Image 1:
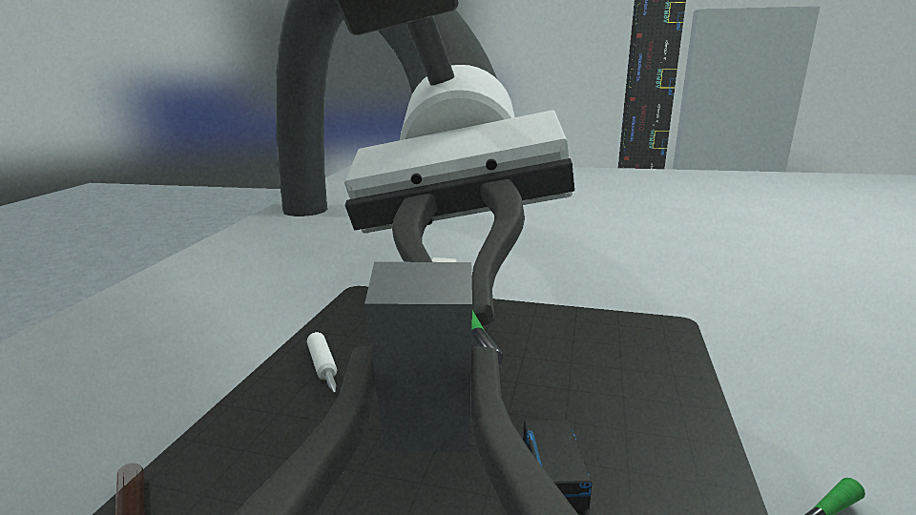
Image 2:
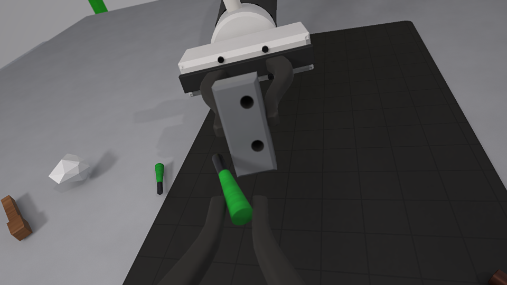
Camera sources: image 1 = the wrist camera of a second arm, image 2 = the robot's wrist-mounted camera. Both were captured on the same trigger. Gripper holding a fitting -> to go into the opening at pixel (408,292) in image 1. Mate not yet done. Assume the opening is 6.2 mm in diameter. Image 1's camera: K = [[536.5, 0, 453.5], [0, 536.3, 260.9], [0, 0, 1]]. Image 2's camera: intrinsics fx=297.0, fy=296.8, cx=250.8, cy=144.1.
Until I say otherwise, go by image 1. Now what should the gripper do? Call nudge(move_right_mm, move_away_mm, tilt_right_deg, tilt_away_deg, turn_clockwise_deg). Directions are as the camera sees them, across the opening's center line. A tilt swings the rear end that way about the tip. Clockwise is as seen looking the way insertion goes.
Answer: nudge(-21.8, -23.7, 18, -17, 0)
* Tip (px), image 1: [494, 359]
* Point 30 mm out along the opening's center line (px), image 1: [417, 224]
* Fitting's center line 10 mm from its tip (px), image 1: [481, 342]
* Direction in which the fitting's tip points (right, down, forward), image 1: [0.30, 0.32, -0.90]
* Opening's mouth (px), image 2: [246, 102]
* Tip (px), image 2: [217, 157]
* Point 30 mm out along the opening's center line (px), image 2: [244, 124]
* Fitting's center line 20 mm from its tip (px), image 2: [228, 183]
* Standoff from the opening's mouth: 2 mm
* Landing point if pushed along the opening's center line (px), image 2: [217, 156]
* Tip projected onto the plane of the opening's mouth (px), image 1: [494, 363]
